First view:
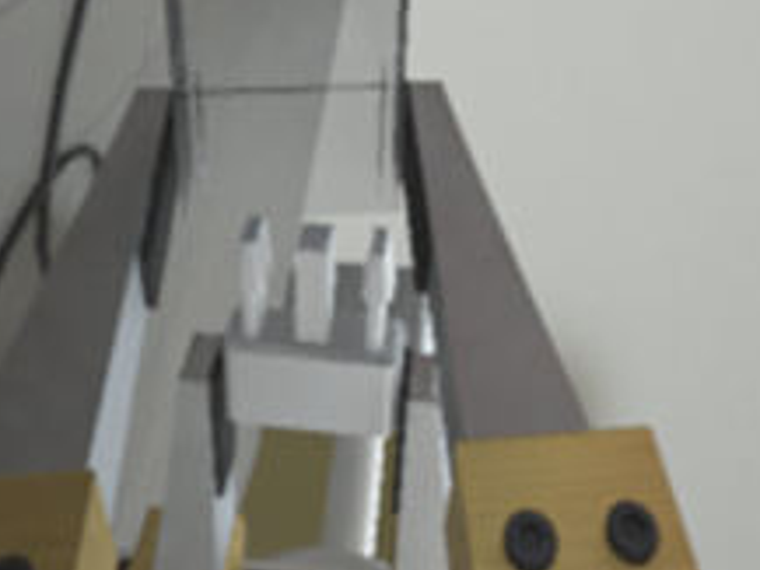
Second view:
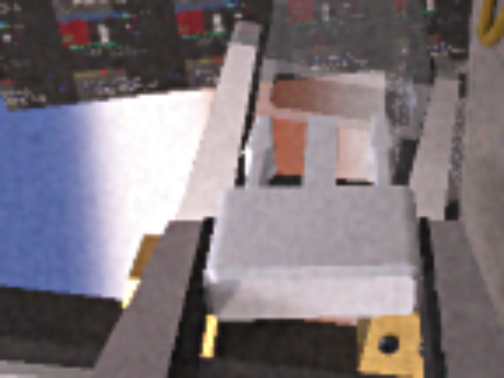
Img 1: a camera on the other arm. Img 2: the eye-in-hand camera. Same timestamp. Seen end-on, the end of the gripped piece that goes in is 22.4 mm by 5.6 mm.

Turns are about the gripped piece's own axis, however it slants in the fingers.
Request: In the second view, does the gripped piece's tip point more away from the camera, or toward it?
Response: Away
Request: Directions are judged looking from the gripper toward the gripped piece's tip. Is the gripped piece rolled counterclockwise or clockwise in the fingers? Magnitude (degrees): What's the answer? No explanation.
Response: 1° counterclockwise
